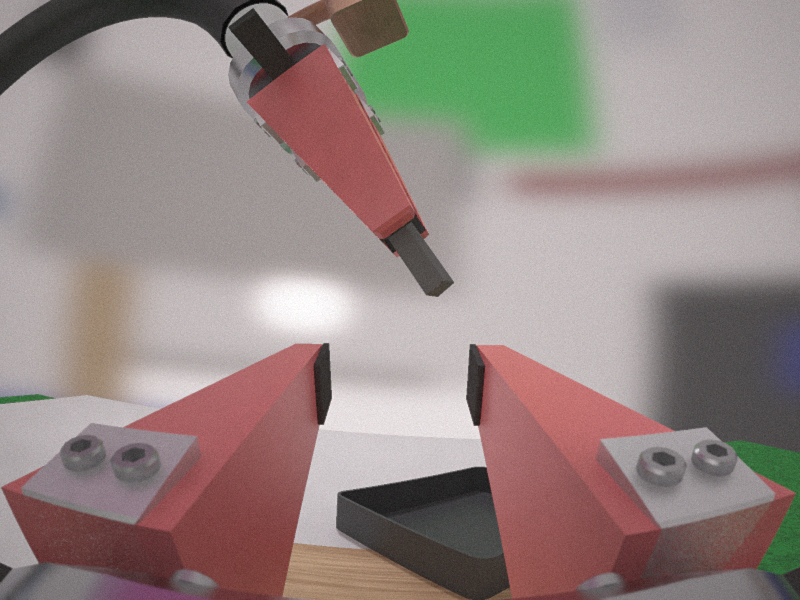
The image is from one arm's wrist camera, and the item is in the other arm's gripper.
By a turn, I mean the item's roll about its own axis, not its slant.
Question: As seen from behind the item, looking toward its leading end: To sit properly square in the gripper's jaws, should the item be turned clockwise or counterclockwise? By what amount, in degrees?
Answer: 18 deg counterclockwise

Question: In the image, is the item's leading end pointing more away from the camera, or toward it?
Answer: toward

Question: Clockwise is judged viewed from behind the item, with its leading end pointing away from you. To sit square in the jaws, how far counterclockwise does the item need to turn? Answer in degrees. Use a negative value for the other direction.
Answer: 18
